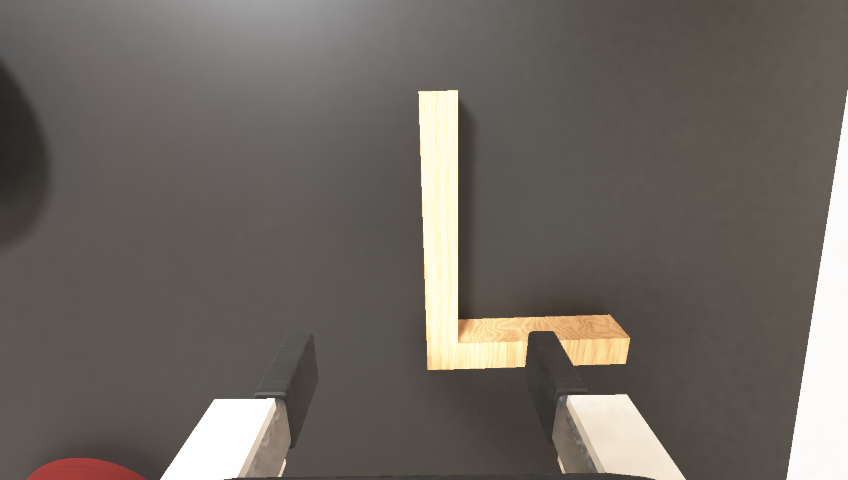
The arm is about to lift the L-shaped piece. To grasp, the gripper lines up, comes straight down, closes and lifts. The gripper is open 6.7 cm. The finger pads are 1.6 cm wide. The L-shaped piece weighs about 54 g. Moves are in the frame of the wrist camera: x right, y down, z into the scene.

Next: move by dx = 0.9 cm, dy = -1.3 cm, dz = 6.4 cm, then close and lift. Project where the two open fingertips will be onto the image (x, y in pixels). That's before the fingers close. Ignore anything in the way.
(371, 291) and (509, 289)

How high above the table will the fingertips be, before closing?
2.8 cm

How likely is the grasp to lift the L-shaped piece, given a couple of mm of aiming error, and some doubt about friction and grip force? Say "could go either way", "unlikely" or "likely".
unlikely
